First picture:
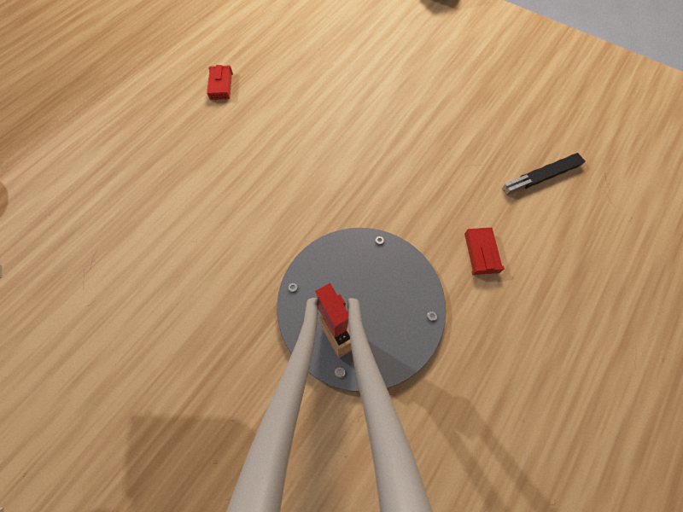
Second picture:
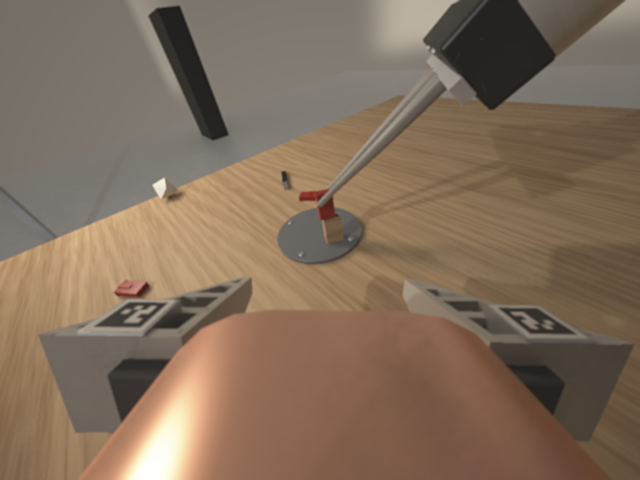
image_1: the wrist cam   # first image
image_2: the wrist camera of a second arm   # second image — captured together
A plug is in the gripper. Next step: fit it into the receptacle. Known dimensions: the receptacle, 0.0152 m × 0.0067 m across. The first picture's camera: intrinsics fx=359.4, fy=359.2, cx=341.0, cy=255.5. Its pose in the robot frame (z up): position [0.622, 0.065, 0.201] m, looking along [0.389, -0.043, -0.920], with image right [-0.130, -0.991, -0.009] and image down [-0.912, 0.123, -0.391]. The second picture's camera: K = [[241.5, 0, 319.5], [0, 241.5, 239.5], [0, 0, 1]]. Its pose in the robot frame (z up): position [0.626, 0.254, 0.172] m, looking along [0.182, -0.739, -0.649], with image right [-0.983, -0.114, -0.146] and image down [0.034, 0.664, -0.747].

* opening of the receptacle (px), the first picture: (336, 327)
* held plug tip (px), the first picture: (332, 320)
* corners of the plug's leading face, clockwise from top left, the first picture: (318, 310), (330, 303), (346, 330), (334, 337)
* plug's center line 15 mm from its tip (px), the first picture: (332, 311)
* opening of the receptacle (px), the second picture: (331, 216)
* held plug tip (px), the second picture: (327, 217)
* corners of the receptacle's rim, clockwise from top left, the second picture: (322, 217), (337, 212), (339, 216), (324, 220)
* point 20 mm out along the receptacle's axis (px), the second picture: (328, 199)
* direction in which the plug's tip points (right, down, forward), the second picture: [0.15, 0.77, 0.62]
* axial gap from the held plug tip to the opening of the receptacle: 1.0 mm
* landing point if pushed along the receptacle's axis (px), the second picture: (327, 217)
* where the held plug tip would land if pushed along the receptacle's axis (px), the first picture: (332, 320)
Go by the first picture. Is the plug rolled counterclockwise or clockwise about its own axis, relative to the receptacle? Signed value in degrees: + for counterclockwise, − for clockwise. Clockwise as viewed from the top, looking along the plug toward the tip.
0
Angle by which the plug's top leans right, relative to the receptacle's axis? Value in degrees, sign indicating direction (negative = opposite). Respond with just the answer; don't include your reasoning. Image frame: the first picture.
2
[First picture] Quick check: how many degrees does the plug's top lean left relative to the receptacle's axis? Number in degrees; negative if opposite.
-2
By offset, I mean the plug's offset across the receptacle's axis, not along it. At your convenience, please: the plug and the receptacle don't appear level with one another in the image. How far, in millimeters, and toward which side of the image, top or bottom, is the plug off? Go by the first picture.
Toward the top, 3.3 mm
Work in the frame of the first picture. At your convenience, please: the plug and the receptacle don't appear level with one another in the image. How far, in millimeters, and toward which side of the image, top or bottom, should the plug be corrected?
Toward the bottom, 3.3 mm
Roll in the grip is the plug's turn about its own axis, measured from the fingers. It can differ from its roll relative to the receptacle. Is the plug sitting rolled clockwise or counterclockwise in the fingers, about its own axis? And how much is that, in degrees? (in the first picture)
30° counterclockwise
